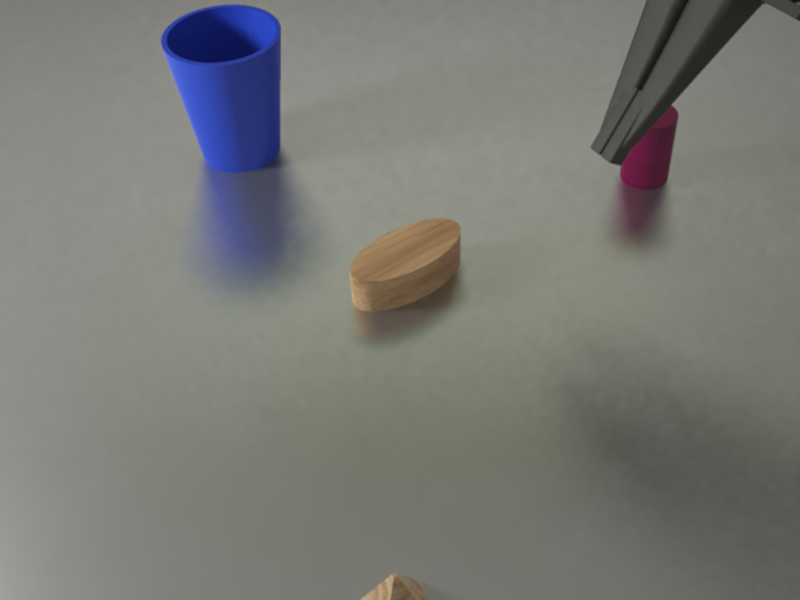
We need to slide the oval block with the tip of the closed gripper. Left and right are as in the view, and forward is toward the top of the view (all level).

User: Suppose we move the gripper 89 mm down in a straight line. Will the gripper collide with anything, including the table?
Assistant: Yes
